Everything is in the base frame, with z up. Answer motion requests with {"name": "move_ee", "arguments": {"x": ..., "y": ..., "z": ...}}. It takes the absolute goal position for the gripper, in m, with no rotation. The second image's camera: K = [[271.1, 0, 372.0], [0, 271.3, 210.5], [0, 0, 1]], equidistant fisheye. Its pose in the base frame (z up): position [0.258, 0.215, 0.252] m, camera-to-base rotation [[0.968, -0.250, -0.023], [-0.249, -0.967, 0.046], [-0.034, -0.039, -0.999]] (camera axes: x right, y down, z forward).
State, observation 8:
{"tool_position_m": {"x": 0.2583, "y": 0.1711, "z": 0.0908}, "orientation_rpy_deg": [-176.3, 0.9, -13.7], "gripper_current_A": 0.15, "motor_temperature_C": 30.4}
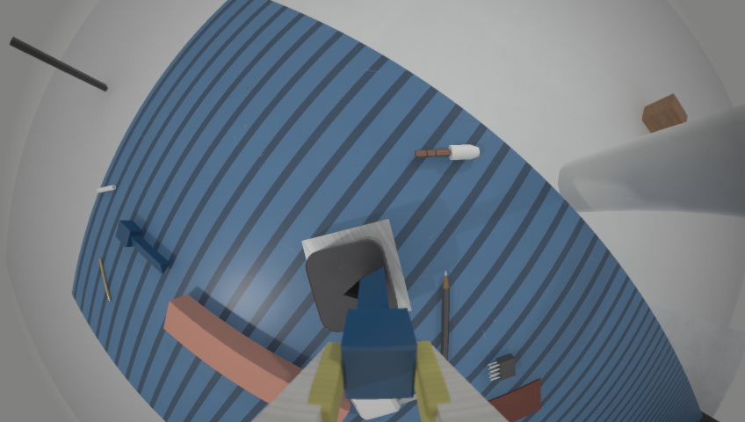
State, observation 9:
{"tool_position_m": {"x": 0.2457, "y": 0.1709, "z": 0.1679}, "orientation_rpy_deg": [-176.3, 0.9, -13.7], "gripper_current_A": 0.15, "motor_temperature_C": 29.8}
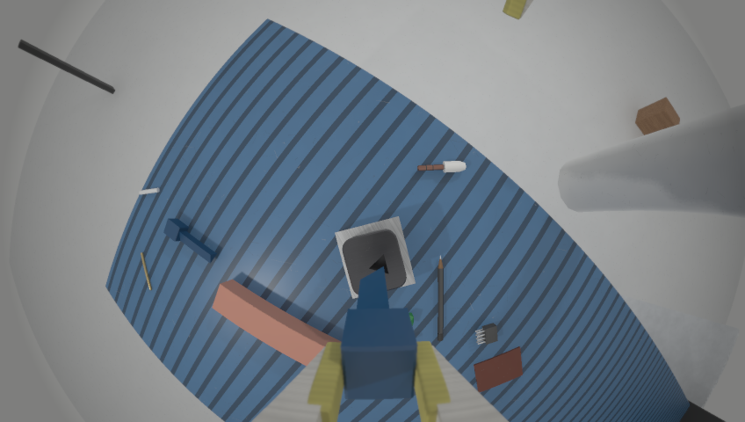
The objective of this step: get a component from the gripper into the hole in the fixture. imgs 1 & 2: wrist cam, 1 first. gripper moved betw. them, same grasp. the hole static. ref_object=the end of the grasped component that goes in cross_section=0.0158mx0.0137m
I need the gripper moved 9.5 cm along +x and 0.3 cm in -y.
{"name": "move_ee", "arguments": {"x": 0.3407, "y": 0.1679, "z": 0.1679}}
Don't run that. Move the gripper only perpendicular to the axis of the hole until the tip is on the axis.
{"name": "move_ee", "arguments": {"x": 0.2464, "y": 0.1649, "z": 0.1679}}
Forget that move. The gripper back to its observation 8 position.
{"name": "move_ee", "arguments": {"x": 0.2583, "y": 0.1711, "z": 0.0908}}
